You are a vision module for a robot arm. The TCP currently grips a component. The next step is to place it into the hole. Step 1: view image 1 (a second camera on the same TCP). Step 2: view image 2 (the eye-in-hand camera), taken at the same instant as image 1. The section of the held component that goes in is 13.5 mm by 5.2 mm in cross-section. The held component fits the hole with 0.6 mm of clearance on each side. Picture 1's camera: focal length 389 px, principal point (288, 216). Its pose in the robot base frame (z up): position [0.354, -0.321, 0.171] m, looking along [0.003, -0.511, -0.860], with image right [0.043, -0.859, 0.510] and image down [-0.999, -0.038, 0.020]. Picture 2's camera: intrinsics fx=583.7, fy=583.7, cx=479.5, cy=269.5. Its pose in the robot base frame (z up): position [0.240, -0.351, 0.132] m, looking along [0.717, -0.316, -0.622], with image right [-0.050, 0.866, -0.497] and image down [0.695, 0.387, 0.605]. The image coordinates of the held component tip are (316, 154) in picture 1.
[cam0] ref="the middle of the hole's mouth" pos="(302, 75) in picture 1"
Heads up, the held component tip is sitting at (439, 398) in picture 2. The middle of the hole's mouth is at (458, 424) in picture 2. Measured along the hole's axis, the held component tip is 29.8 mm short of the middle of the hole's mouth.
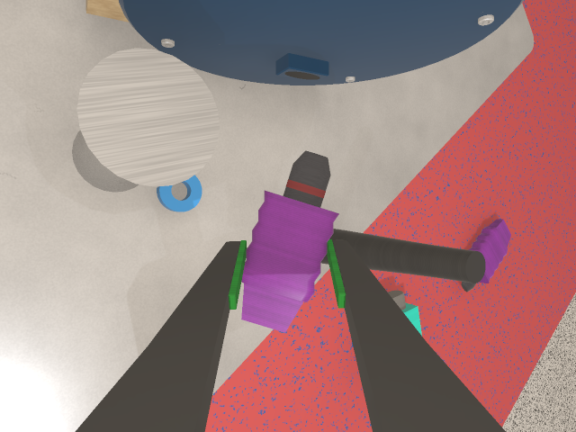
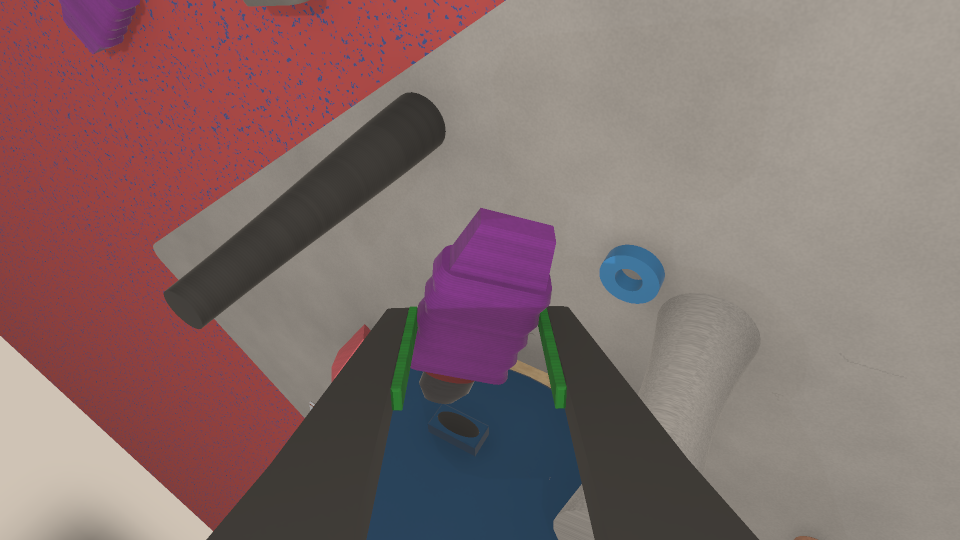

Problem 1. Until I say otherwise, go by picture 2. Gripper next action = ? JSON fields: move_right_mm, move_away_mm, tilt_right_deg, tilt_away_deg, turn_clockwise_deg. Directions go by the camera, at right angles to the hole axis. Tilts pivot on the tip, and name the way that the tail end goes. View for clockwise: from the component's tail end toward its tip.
{"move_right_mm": 4.9, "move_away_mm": 9.8, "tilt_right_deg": -18, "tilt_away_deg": 0, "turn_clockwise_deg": 30}
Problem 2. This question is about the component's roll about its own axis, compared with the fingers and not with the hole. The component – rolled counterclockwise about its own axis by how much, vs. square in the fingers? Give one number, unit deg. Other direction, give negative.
0
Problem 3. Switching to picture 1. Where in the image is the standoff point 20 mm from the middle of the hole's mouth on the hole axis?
(303, 131)
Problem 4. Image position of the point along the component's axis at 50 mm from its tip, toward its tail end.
(273, 293)
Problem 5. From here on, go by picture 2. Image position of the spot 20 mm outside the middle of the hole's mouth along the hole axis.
(456, 387)
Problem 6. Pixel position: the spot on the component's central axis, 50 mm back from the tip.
(499, 265)
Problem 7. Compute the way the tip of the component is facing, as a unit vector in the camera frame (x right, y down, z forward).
[-0.30, 0.70, 0.64]
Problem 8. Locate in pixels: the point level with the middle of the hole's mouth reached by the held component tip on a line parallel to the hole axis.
(444, 454)
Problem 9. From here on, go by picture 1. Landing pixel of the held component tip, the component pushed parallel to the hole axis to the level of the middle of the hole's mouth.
(315, 65)
